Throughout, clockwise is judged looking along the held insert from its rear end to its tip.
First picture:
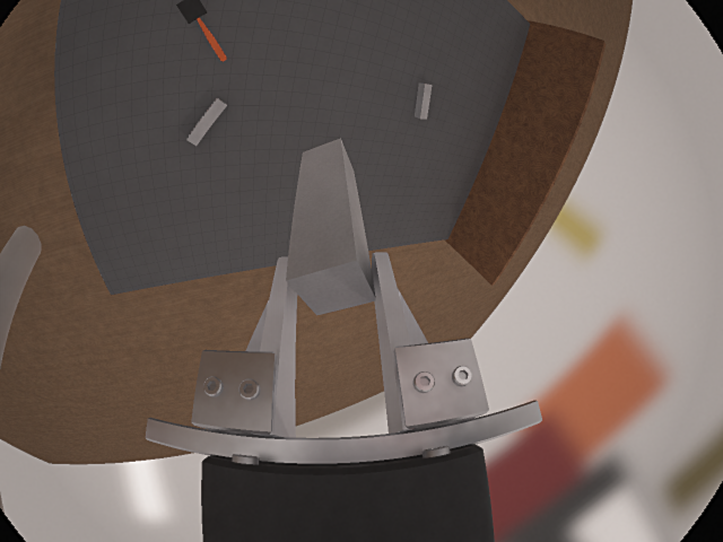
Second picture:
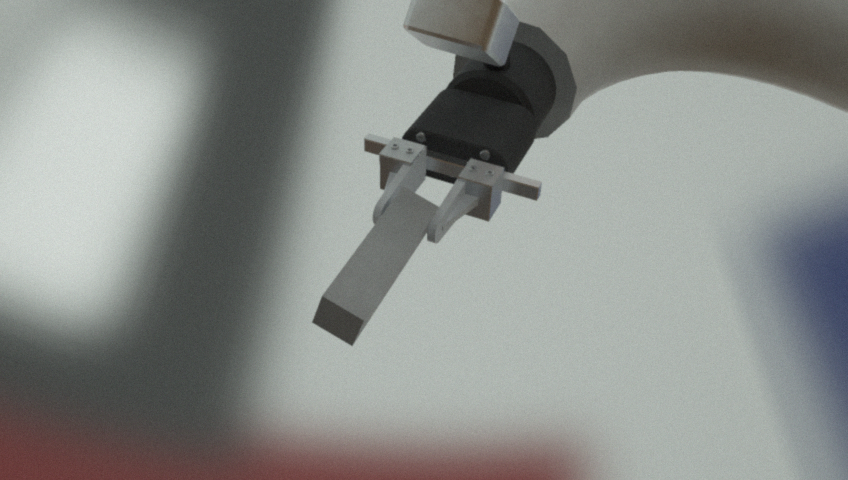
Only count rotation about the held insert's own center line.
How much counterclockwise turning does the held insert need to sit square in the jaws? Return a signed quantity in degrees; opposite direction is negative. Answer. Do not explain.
-19

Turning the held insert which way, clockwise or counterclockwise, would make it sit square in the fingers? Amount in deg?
19° clockwise
